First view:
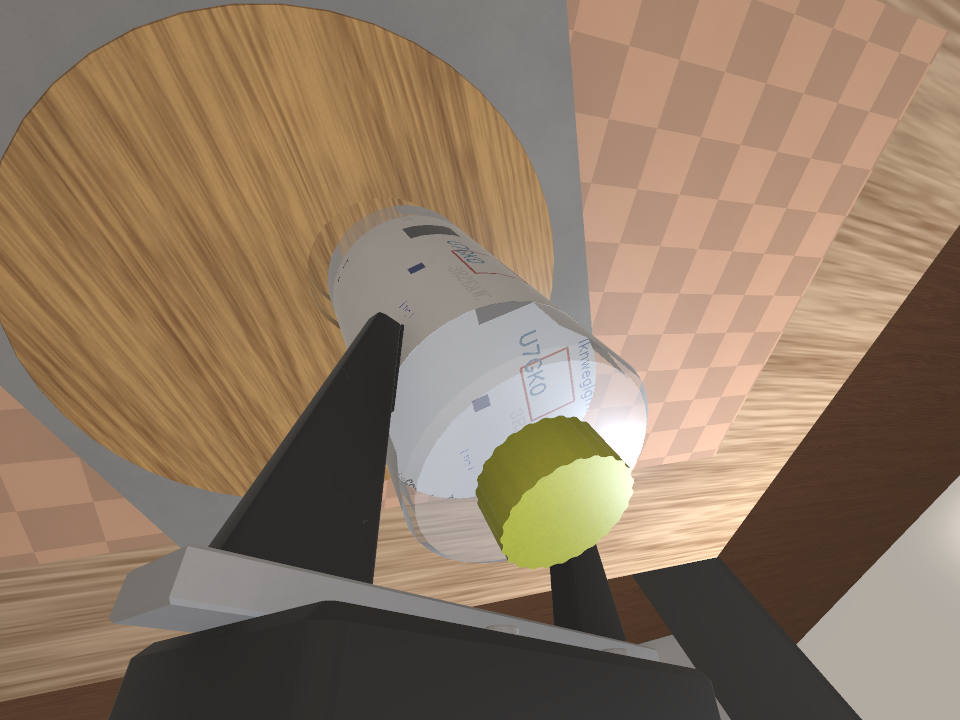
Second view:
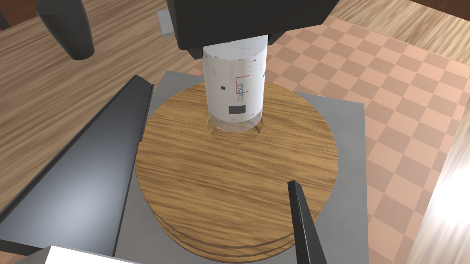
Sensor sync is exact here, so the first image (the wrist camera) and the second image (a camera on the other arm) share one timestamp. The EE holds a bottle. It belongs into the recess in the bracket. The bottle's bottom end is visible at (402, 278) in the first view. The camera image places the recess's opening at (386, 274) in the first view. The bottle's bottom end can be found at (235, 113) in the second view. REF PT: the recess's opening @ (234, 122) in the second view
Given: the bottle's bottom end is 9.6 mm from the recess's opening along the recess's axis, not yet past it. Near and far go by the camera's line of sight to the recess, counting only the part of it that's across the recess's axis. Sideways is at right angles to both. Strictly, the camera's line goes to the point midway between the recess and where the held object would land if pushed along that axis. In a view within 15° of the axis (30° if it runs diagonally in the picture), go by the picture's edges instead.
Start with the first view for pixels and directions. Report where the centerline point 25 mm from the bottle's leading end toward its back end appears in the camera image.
(420, 304)
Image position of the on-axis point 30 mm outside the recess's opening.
(403, 306)
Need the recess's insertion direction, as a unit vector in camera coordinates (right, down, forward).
[-0.35, -0.52, 0.78]
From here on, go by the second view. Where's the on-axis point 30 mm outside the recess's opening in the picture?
(234, 103)
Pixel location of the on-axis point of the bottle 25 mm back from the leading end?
(234, 96)
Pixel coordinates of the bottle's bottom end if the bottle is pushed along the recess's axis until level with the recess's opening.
(235, 119)
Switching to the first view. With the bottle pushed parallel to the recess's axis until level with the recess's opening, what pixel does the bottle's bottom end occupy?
(397, 269)
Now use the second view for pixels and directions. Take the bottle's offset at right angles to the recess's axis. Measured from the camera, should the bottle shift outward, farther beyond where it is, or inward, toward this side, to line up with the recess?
Inward
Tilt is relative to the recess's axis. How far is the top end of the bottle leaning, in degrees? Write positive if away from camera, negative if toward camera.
+2.3°
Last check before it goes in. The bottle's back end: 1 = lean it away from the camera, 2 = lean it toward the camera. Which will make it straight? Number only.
2
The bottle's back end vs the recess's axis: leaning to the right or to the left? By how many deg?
0.7 deg left
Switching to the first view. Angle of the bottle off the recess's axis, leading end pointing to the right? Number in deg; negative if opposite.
-2.3
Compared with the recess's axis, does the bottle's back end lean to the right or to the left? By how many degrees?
2.3 deg right
